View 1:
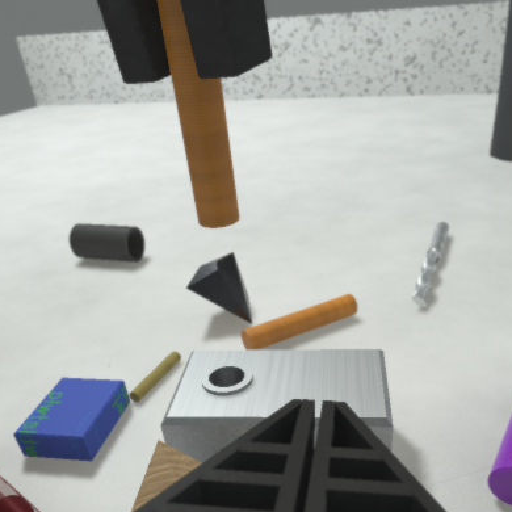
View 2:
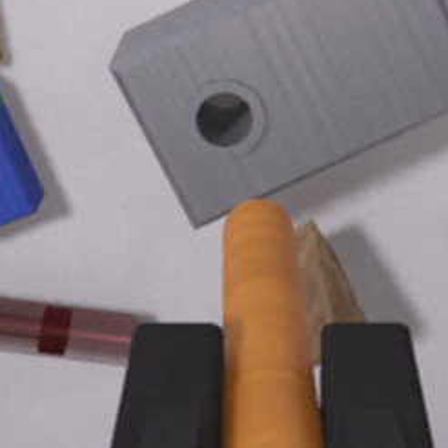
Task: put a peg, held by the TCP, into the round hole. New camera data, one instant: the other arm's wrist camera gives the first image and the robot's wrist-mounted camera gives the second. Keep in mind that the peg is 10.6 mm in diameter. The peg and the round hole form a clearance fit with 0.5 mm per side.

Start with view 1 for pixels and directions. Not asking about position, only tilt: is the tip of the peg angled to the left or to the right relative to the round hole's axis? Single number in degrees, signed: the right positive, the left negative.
1
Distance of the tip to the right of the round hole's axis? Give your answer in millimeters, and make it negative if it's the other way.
4
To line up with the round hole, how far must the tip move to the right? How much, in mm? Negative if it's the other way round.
-4
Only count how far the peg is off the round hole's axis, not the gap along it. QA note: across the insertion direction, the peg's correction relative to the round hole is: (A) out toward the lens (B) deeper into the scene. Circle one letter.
B
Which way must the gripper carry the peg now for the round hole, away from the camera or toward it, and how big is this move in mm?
Away from the camera, 3 mm.
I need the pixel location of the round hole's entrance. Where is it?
[226, 376]
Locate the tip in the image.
[219, 220]
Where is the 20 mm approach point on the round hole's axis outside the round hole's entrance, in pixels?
[218, 321]
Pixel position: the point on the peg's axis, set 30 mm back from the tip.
[197, 85]
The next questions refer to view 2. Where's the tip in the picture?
[258, 232]
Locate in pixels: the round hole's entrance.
[224, 119]
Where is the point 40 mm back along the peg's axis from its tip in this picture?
[270, 415]
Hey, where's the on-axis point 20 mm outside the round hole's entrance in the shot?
[223, 157]
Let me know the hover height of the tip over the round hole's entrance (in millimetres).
50 mm
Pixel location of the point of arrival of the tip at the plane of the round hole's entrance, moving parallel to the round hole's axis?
[251, 118]
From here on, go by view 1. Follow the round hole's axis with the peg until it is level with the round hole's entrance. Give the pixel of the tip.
[241, 380]
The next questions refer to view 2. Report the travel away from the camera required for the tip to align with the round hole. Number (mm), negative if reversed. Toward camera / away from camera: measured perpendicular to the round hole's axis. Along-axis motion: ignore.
0
